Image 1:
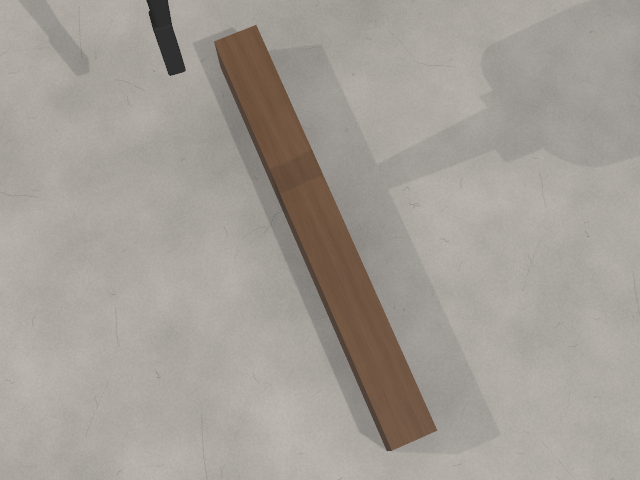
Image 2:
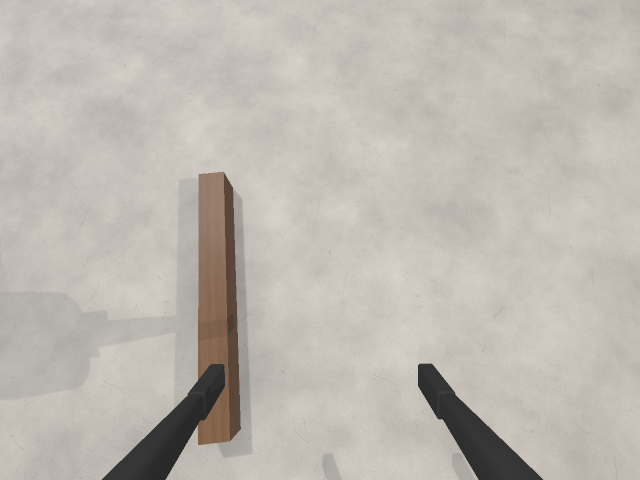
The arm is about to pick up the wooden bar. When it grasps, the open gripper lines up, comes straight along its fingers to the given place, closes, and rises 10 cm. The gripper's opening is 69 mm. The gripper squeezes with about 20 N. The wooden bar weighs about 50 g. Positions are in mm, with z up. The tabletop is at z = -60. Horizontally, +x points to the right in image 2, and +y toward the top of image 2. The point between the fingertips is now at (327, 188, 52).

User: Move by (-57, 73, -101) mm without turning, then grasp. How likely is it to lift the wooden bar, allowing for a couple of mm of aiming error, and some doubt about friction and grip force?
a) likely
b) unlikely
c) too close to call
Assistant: a
